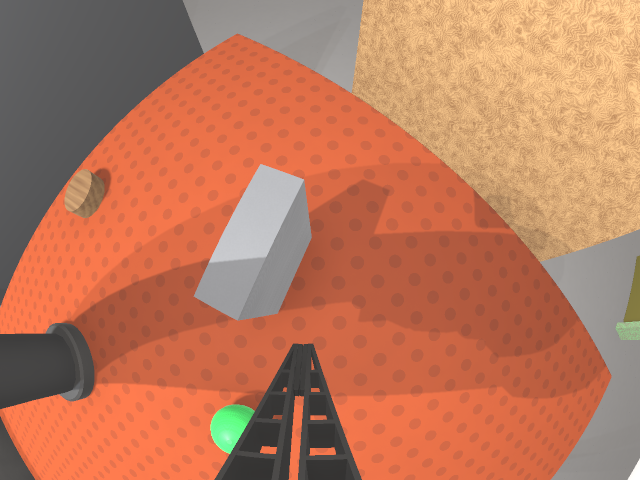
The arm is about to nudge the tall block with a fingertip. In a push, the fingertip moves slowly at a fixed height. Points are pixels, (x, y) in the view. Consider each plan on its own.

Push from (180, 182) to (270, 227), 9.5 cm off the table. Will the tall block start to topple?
Yes.

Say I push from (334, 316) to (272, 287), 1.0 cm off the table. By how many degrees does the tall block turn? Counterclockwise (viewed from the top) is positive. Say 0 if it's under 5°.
-22

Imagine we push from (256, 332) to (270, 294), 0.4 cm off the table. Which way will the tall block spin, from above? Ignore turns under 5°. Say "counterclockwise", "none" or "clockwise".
none

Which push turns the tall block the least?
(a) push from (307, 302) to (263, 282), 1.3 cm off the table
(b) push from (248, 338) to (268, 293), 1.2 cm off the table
(b)
